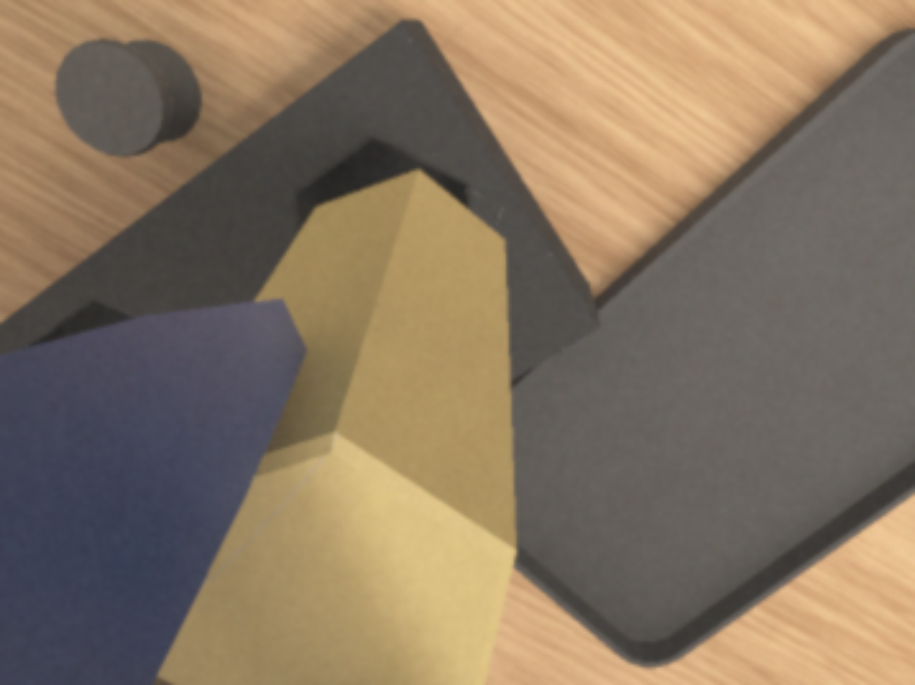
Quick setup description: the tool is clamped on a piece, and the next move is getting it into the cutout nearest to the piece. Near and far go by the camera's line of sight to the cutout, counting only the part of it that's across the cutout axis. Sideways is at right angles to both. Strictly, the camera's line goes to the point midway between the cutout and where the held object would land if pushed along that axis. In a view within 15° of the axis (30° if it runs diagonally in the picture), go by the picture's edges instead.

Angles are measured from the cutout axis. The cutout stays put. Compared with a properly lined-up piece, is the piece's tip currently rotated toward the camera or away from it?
The tip is rotated 3° toward the camera.

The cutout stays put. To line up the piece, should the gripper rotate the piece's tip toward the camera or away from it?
Rotate the tip 3° away from the camera.

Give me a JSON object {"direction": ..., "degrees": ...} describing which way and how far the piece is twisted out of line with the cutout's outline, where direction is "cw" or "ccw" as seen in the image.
{"direction": "cw", "degrees": 14}

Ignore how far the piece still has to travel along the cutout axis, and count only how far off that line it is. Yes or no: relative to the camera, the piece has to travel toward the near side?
No

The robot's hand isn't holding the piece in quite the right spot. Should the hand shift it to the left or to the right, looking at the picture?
It should shift it to the left.

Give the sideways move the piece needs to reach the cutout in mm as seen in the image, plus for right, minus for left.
-7 mm

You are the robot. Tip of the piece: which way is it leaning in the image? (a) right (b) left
b

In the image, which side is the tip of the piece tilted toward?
Left
